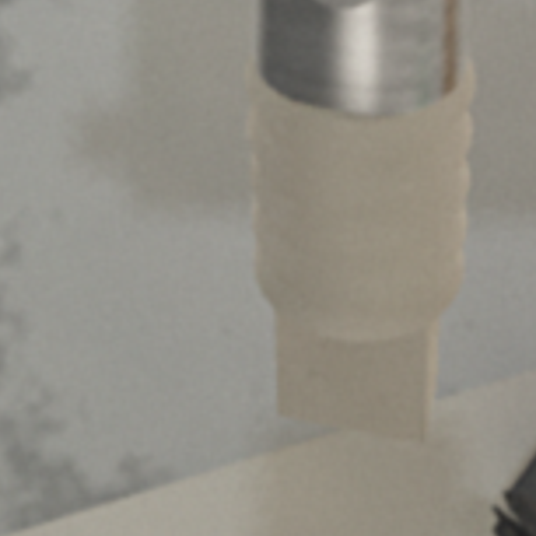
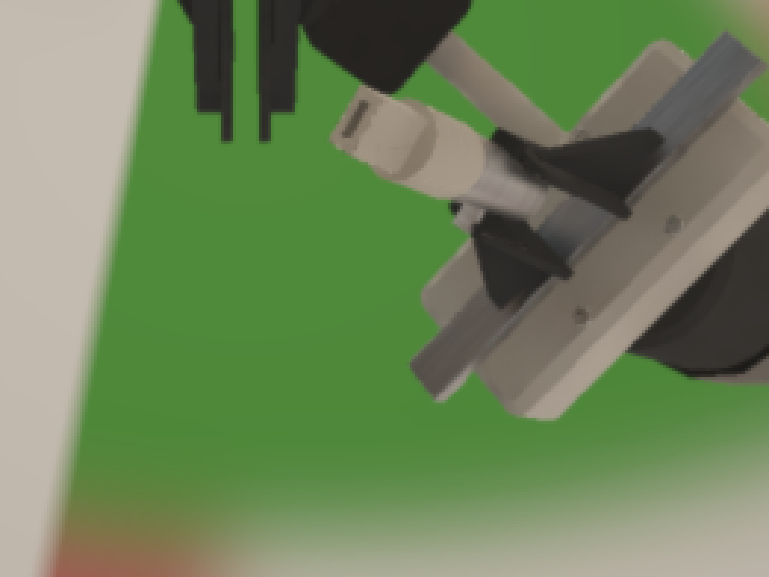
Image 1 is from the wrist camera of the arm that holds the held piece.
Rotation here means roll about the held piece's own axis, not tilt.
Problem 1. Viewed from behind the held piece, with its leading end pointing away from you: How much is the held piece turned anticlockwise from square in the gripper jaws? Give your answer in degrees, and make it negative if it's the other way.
-13

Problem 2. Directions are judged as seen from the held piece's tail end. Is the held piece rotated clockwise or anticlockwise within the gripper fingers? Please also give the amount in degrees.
clockwise, 13°

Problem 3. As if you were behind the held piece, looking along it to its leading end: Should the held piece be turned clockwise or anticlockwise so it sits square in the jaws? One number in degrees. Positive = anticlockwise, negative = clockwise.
13
